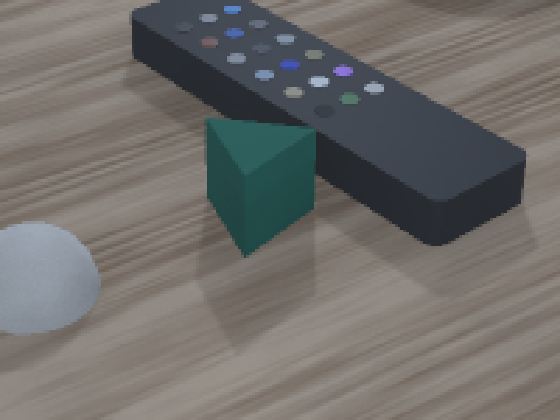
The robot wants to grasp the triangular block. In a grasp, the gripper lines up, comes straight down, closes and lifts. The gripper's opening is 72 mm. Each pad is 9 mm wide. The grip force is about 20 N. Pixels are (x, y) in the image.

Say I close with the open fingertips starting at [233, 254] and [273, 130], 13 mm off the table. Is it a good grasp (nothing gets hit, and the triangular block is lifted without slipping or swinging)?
Yes
